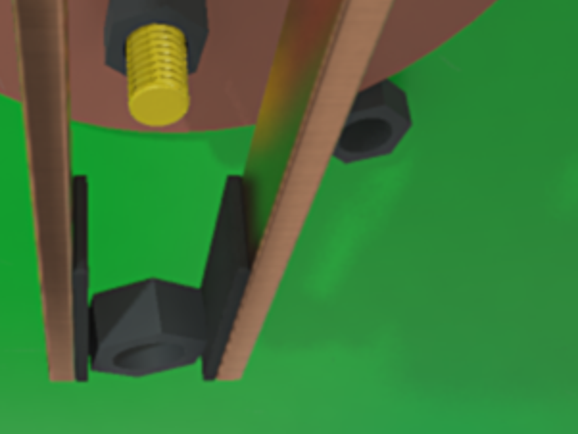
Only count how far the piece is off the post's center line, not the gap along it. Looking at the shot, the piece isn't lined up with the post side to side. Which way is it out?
Left
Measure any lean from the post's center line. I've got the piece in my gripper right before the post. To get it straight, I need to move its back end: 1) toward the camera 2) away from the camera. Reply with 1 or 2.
1
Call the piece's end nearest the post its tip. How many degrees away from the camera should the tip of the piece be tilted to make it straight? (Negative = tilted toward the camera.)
6°
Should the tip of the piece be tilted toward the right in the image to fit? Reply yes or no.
yes
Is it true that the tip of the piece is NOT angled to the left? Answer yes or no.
no
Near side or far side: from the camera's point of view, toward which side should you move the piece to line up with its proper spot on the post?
Near side
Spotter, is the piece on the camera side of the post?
No
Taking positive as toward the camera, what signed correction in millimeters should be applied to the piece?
+3 mm
